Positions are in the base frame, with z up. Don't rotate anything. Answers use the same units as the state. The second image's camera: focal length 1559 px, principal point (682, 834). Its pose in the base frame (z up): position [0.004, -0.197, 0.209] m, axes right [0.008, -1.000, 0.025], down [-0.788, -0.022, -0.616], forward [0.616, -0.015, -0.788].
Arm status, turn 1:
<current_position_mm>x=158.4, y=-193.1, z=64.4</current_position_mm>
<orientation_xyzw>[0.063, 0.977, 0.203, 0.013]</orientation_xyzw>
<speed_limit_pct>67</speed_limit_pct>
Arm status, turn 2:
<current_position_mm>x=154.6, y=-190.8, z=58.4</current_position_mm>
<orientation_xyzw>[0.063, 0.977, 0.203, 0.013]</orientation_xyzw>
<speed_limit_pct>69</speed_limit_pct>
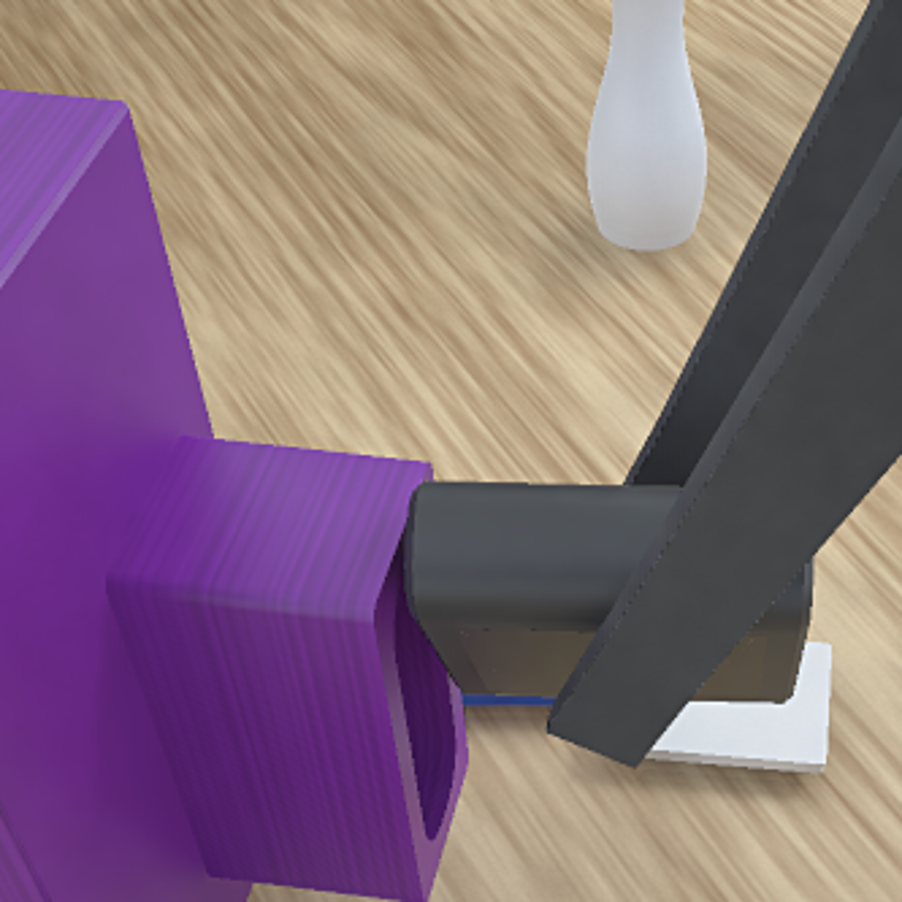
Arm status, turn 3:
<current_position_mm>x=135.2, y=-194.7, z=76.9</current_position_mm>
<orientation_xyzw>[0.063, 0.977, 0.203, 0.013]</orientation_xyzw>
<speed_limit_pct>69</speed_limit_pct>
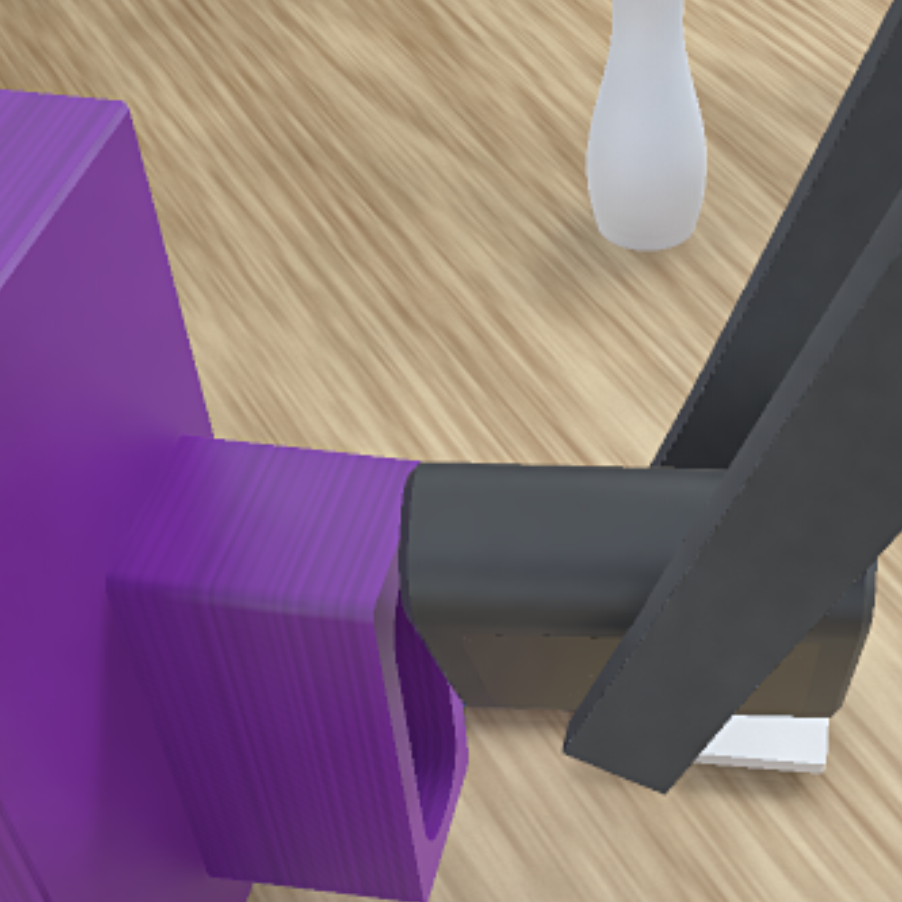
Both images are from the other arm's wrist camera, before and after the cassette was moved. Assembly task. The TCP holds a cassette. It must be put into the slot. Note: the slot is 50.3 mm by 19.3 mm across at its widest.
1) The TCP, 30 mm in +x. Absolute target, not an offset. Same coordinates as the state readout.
x=165.2, y=-194.7, z=76.9

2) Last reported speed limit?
69%
